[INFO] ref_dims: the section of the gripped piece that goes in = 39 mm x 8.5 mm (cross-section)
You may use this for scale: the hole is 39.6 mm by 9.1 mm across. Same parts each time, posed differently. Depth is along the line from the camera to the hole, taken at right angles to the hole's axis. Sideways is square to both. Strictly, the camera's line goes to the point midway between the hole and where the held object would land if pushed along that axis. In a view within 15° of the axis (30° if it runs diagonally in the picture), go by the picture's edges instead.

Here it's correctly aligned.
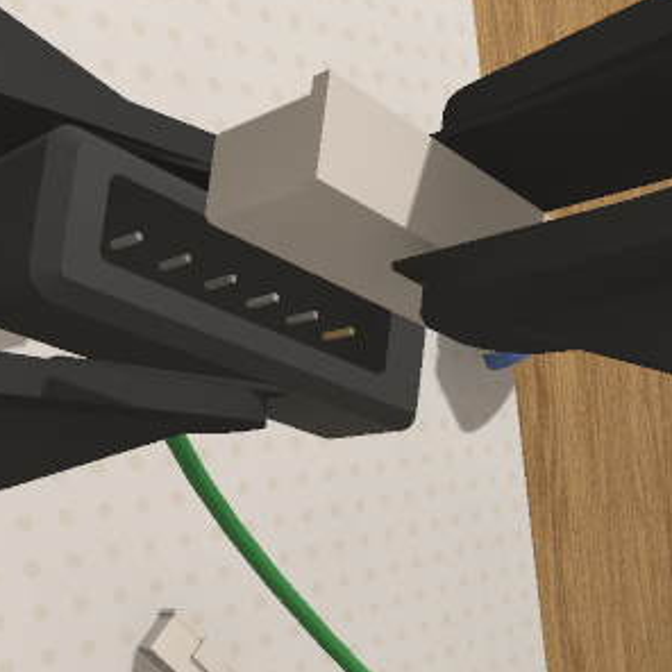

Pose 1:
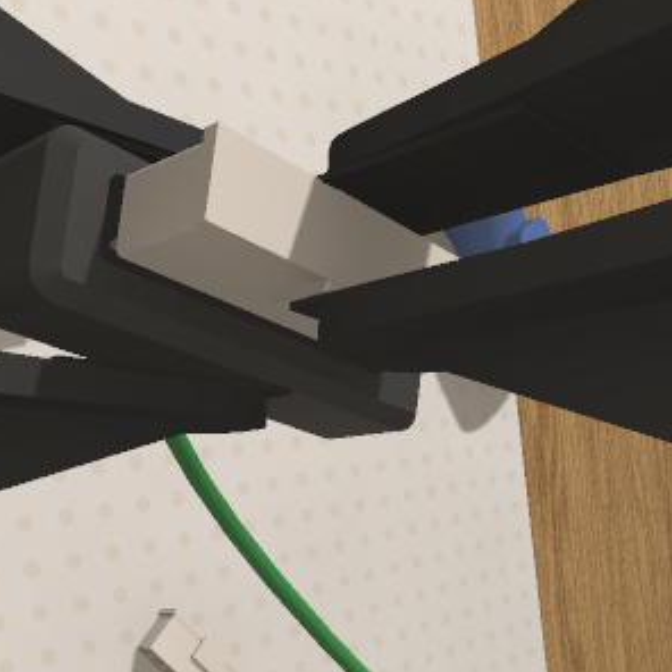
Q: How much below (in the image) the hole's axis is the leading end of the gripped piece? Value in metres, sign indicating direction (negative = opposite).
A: 0.0002
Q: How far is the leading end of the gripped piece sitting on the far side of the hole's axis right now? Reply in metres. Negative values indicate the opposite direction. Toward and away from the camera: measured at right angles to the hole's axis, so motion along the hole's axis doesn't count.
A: 0.0001
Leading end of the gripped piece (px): [275, 284]
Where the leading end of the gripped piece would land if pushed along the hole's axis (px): [264, 287]

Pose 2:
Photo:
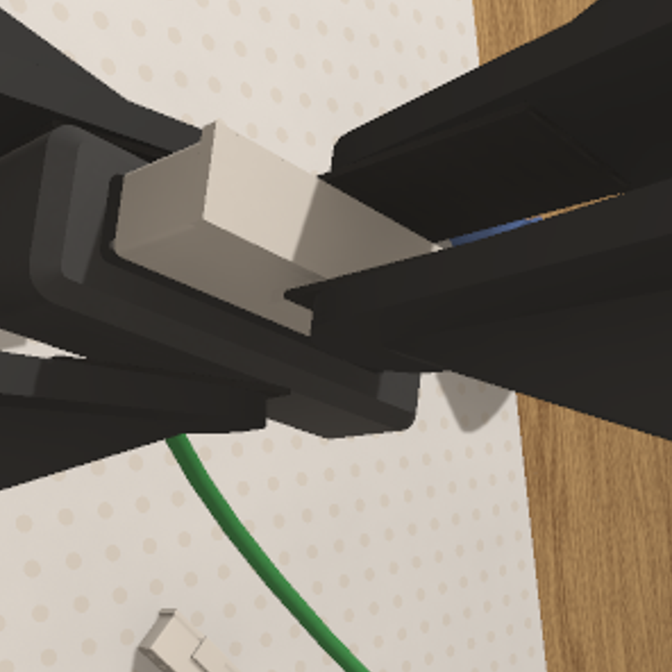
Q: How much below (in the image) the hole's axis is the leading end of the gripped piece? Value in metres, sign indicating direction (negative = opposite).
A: 0.0000
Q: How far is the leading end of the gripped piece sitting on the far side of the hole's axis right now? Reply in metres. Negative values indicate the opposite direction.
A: 0.0000
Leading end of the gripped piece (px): [273, 283]
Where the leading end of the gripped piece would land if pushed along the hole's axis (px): [263, 286]

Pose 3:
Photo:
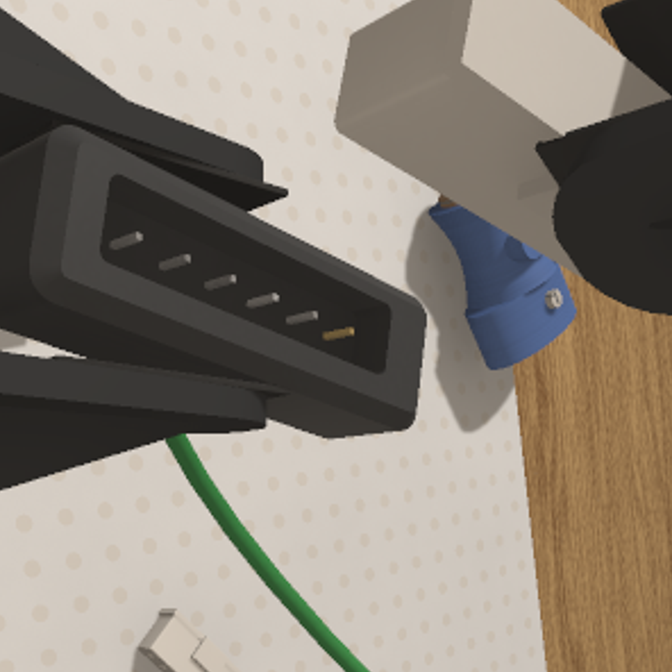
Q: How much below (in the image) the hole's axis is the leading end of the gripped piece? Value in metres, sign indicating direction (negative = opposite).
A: -0.0025
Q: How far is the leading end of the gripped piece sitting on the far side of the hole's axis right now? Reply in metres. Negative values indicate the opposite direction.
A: 0.0012
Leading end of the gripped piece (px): [510, 188]
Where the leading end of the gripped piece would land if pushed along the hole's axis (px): [264, 260]

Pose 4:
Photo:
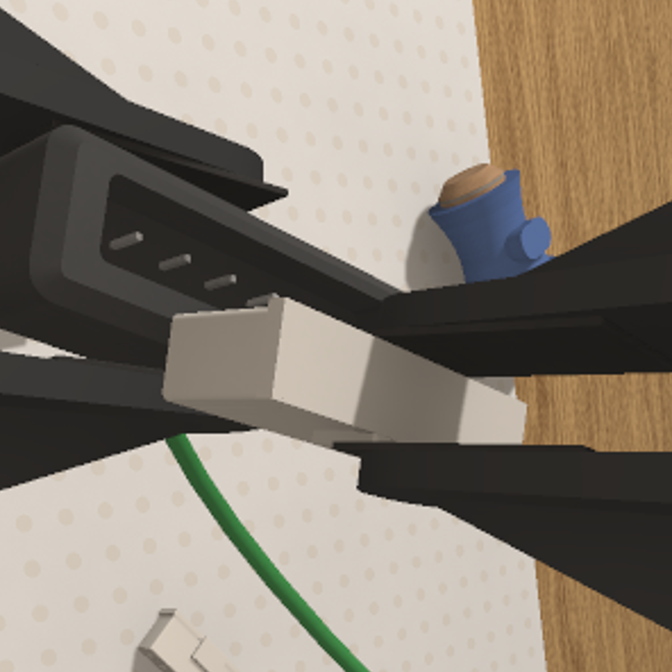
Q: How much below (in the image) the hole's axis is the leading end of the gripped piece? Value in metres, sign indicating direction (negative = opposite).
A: 0.0132
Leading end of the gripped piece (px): [304, 402]
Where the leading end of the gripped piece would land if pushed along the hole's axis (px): [280, 406]

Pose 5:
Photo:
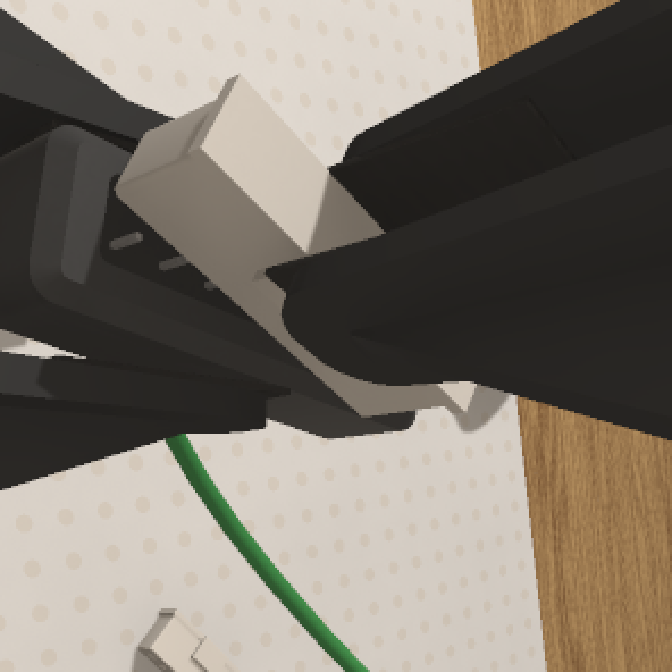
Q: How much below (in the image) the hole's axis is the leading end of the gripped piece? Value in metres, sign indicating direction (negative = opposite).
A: 0.0003
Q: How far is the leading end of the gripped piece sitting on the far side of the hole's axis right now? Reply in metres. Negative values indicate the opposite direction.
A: 0.0000
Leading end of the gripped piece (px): [265, 287]
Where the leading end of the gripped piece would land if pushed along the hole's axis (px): [264, 288]

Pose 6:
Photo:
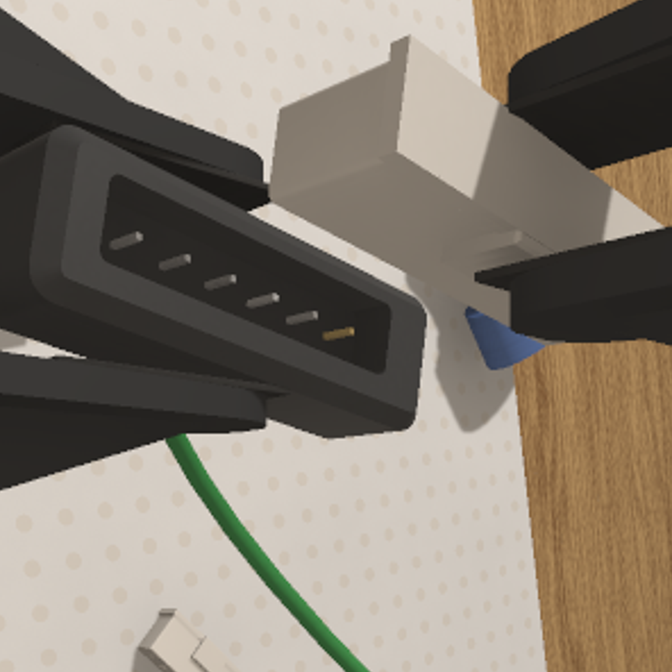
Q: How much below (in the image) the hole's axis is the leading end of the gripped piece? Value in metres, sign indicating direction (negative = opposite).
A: 0.0002
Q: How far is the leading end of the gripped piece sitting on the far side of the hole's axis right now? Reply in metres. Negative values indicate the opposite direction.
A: -0.0003
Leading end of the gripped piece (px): [430, 242]
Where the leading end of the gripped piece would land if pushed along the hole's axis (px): [262, 287]

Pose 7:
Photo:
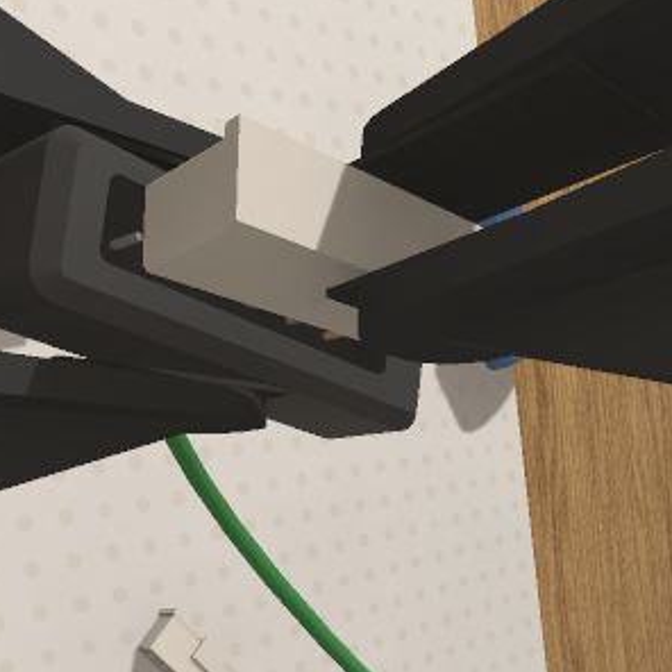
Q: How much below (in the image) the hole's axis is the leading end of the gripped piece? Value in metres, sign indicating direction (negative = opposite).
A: 0.0012
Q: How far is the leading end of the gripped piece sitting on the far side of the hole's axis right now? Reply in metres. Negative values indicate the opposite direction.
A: -0.0024
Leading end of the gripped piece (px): [310, 285]
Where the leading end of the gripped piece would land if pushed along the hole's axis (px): [251, 301]
